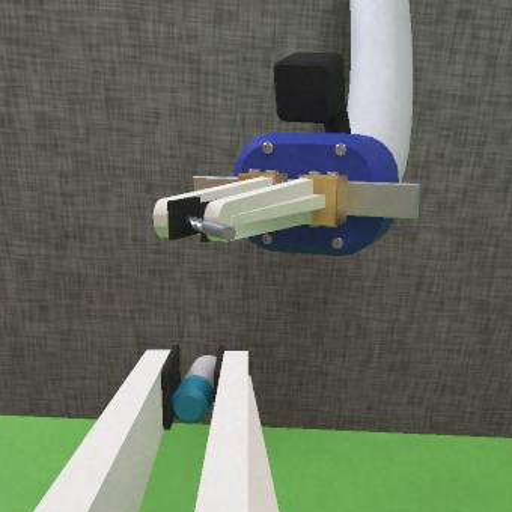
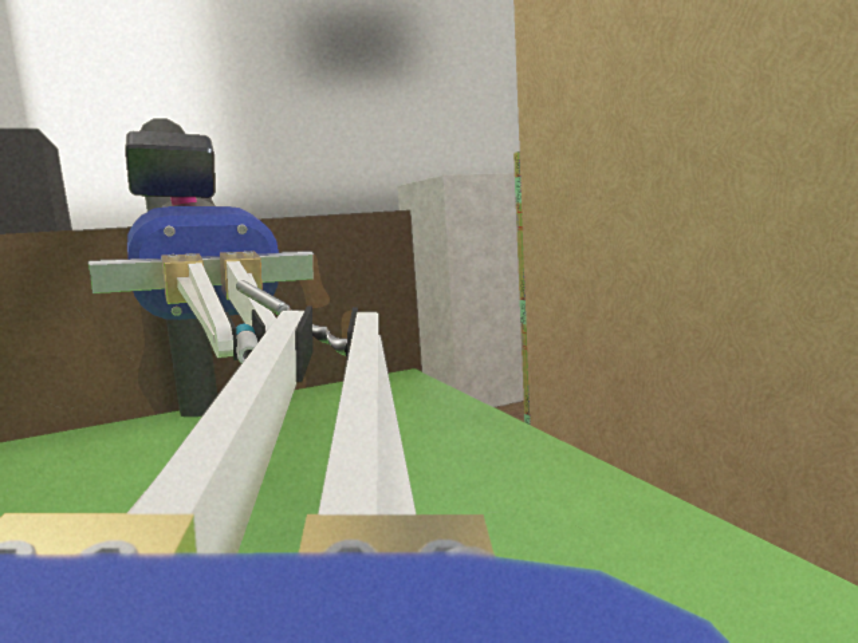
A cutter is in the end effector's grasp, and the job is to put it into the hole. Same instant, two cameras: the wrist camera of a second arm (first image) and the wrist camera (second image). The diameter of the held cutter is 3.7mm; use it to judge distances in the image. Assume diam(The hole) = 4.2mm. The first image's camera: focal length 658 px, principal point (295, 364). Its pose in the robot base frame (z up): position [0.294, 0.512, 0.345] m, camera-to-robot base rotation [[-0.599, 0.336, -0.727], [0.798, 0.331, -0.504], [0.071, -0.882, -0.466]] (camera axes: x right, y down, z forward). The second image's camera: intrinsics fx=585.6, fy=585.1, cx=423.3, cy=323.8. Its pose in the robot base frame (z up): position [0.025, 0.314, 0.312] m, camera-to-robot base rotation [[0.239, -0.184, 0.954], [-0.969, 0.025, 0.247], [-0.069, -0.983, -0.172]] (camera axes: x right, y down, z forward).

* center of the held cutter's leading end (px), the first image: (228, 233)
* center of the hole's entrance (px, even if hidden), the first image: (208, 370)
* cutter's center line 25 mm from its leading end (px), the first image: (208, 227)
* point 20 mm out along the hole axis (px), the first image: (222, 347)
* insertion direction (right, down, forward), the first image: [-0.05, 0.29, -0.95]
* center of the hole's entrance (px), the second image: (249, 355)
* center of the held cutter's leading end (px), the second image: (241, 285)
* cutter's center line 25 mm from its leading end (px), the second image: (282, 310)
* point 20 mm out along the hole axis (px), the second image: (254, 379)
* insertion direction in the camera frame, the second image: [-0.34, -0.32, 0.88]
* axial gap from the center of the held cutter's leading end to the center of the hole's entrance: 17.3 mm
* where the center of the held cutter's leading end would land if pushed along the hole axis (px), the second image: (237, 271)
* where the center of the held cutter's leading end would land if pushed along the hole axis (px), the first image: (217, 241)
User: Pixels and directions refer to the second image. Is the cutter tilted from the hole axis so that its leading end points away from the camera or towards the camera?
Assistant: towards
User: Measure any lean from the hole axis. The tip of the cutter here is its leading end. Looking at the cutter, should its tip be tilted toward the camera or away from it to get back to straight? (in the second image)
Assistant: away
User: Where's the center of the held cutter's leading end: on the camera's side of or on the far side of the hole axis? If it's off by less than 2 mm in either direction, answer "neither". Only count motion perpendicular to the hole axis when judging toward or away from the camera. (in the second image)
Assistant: camera's side
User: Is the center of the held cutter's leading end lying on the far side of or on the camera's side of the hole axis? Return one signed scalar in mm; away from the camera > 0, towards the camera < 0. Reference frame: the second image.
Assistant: -29.2
